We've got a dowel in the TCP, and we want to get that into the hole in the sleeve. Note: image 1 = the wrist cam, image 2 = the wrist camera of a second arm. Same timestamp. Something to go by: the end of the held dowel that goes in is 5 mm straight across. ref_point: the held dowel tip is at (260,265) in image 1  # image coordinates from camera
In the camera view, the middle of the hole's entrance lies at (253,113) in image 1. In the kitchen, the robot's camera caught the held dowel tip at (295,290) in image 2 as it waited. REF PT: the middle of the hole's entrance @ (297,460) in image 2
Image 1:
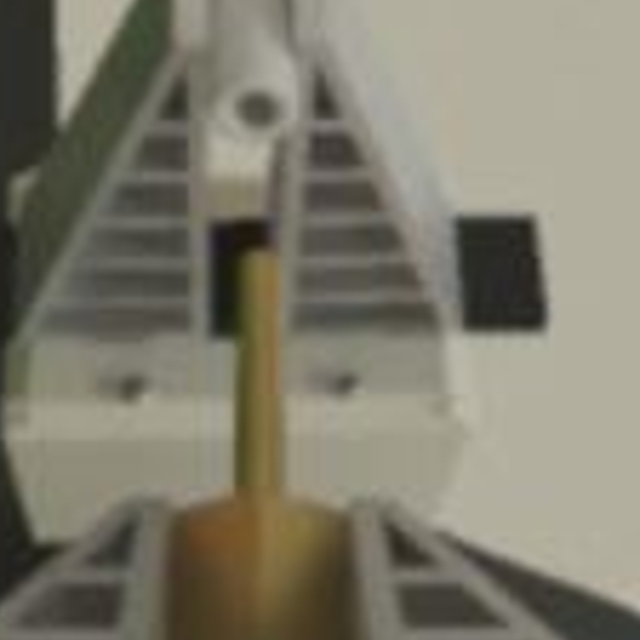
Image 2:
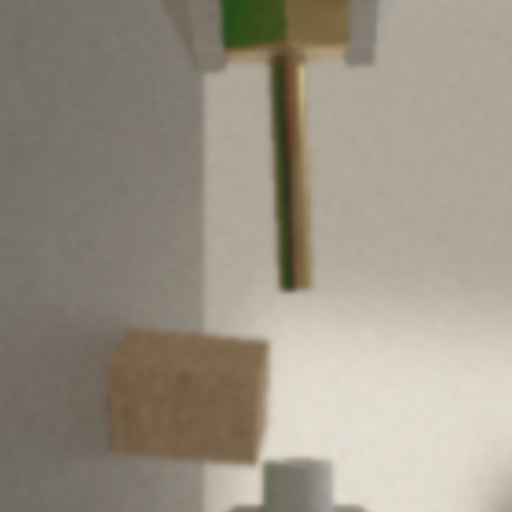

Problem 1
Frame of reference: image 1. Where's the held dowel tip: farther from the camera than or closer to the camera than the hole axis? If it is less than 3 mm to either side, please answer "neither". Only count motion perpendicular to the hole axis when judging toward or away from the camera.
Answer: neither
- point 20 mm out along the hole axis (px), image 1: (261,232)
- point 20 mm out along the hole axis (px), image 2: (297,318)
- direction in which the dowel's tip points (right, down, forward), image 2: [0.04, 0.99, 0.16]
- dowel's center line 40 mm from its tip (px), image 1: (259,614)
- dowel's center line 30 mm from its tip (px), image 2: (286,68)

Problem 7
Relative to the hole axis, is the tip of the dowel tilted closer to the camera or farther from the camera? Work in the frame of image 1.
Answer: closer
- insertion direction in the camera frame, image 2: [0.00, 1.00, 0.00]
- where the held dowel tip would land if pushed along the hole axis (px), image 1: (251,120)
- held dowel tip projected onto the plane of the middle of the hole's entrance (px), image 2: (295,461)

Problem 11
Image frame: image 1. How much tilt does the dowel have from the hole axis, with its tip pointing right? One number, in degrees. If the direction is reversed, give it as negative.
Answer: 3.0
